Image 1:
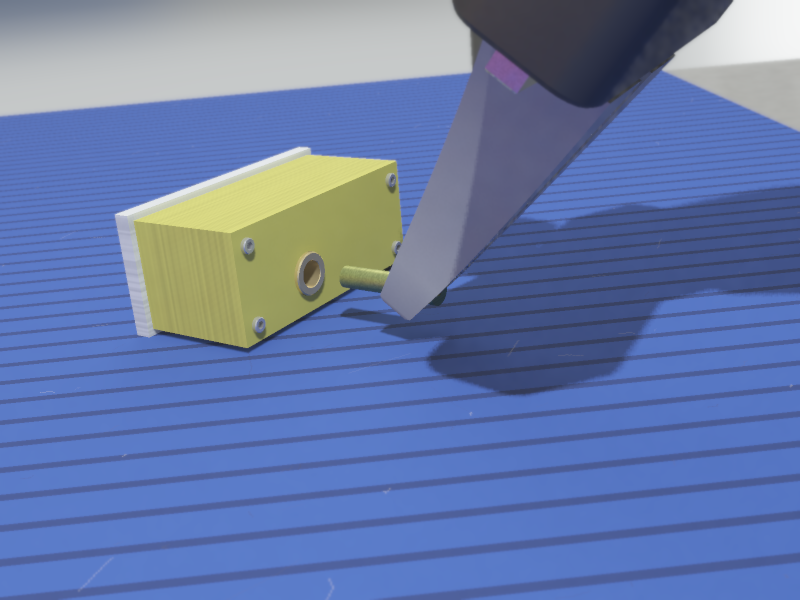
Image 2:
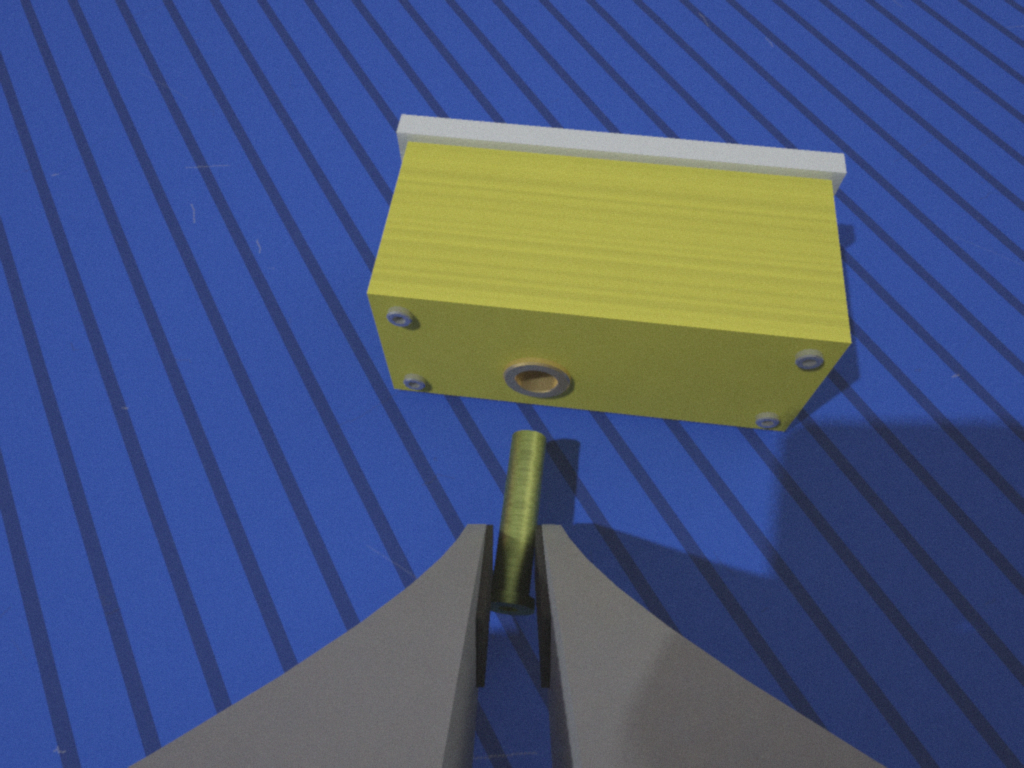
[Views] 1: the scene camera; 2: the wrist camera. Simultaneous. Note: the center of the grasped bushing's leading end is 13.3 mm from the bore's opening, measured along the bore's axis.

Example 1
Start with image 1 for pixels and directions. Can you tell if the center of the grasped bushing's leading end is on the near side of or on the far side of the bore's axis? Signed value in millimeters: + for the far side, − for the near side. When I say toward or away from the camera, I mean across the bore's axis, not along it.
0
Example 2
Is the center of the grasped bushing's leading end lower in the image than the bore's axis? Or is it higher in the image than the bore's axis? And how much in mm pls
1 mm higher
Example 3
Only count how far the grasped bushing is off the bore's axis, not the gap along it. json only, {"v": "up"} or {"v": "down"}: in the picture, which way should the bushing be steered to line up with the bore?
{"v": "down"}
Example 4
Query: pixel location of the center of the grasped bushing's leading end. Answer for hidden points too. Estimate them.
(346, 276)
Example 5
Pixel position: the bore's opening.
(312, 273)
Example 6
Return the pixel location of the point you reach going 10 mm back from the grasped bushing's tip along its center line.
(372, 280)
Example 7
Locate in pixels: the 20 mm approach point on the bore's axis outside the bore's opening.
(364, 281)
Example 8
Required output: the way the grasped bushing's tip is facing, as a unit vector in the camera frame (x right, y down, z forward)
[-0.84, -0.13, 0.53]
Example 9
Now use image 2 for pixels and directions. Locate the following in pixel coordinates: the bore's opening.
(536, 381)
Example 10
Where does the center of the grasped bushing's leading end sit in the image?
(529, 437)
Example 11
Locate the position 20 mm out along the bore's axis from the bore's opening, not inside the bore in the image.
(525, 470)
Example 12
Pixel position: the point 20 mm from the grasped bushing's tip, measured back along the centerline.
(517, 535)
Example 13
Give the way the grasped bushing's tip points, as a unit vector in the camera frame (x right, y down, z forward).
[0.12, -0.87, 0.48]
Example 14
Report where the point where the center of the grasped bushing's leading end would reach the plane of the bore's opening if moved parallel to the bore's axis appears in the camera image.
(536, 380)
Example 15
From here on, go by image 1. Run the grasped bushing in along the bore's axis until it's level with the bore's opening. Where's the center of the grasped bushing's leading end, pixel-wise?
(311, 271)
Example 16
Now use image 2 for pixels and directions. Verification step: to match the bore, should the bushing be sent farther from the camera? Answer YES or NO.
YES
